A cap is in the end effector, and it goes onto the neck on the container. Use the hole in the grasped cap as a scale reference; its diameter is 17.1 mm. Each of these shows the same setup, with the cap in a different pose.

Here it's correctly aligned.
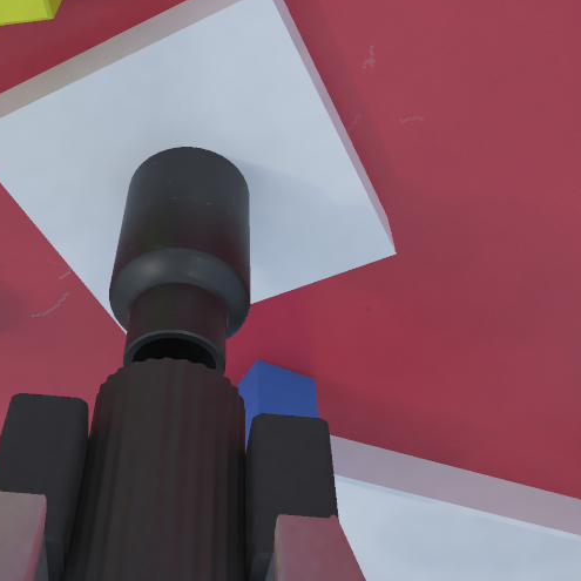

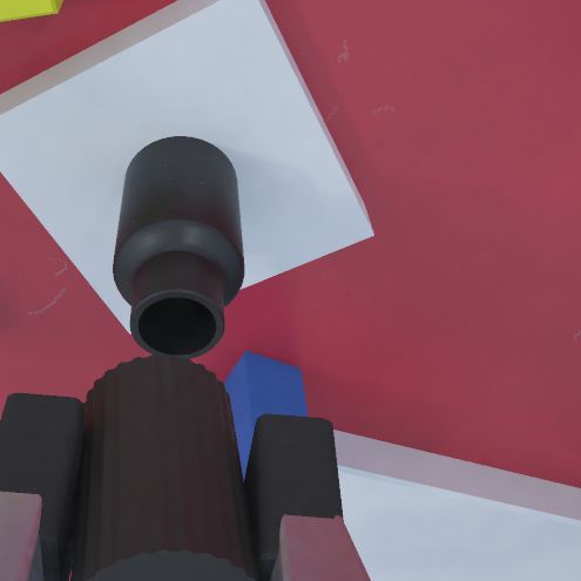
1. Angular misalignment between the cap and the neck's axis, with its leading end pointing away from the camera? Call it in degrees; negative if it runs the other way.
+5

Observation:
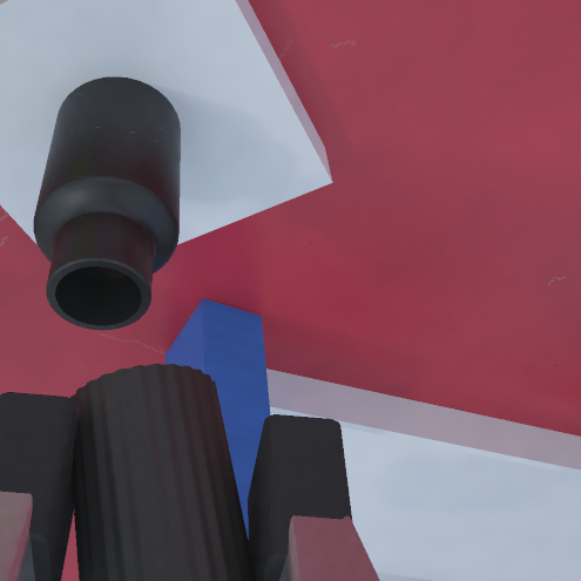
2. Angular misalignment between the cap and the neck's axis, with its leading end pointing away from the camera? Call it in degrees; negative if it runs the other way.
-9

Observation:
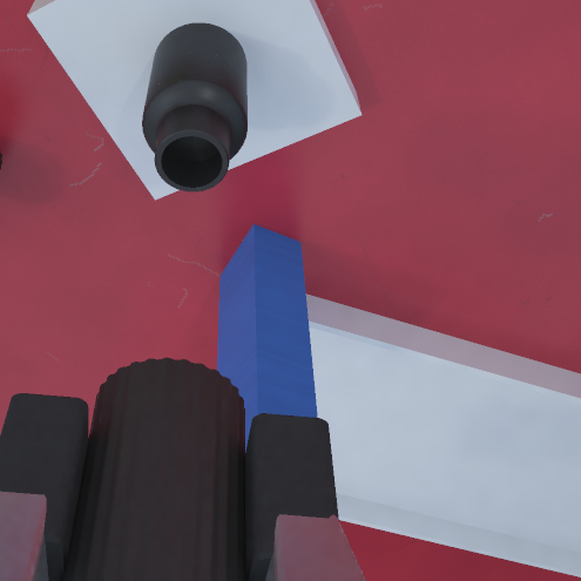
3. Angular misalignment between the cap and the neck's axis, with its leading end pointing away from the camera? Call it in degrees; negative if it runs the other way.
0

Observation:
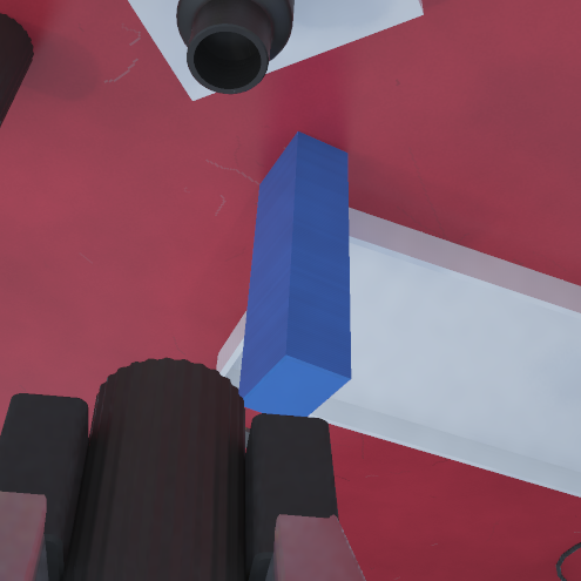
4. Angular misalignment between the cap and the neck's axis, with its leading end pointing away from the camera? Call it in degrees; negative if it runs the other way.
+8

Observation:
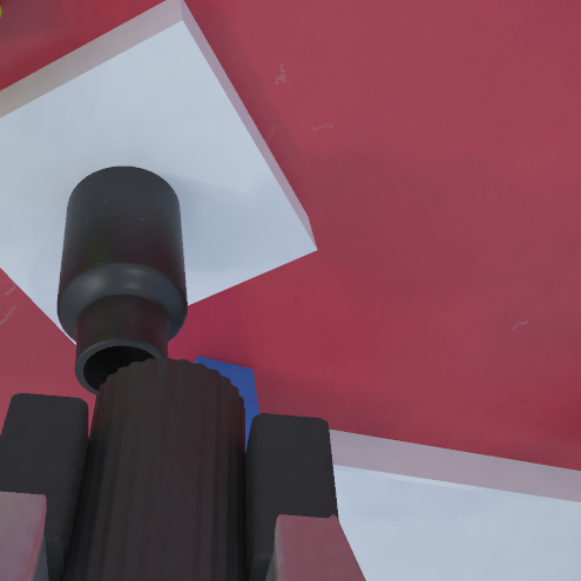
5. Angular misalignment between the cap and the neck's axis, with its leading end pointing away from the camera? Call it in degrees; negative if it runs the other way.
0
